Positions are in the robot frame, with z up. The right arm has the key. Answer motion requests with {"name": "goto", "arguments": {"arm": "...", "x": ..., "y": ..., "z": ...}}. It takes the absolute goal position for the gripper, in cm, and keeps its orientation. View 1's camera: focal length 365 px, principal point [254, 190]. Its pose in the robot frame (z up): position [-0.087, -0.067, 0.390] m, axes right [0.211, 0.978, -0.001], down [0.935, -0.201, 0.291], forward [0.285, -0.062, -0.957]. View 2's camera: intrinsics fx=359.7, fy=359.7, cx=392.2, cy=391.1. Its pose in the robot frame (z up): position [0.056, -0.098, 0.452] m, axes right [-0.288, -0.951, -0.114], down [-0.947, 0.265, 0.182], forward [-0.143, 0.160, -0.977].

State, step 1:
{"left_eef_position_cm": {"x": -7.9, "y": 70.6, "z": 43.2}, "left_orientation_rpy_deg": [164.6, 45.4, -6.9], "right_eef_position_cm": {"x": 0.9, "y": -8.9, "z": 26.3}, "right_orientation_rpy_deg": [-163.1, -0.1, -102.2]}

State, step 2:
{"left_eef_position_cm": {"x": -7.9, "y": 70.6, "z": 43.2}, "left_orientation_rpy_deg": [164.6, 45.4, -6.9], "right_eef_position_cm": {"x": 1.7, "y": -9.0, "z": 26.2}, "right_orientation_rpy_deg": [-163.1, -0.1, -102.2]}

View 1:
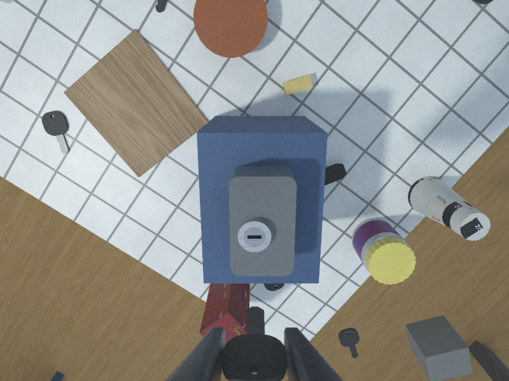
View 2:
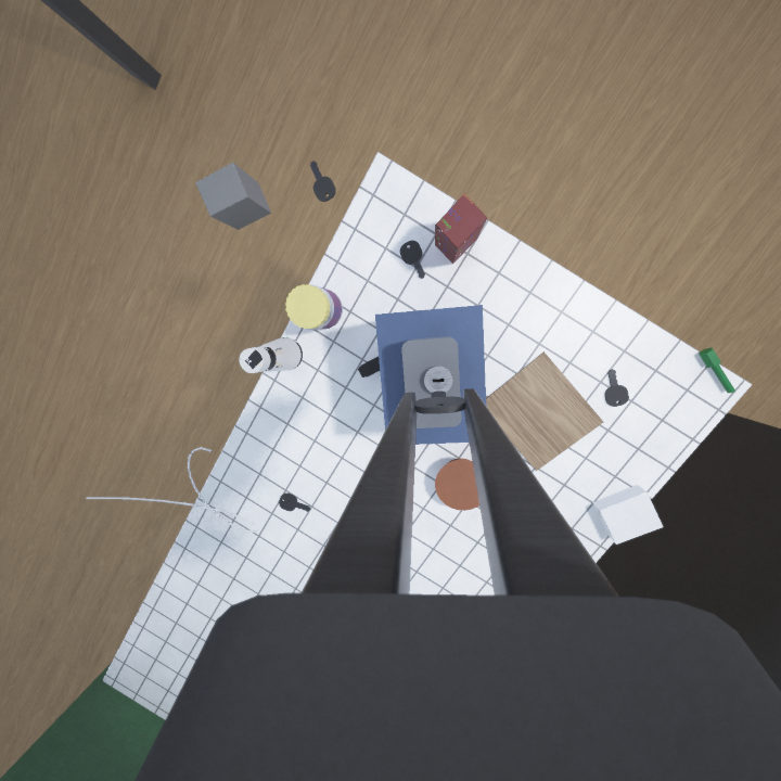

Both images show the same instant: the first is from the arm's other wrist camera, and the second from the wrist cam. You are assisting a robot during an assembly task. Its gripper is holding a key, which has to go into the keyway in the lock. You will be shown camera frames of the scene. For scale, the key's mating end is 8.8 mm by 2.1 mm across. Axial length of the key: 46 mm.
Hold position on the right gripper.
{"name": "goto", "arguments": {"arm": "right", "x": 1.7, "y": -9.0, "z": 26.2}}

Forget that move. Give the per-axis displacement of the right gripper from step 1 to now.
{"x": 0.8, "y": -0.1, "z": -0.1}

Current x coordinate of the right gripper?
1.7 cm

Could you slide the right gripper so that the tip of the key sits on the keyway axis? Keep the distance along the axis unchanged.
{"name": "goto", "arguments": {"arm": "right", "x": 1.3, "y": -8.9, "z": 26.2}}
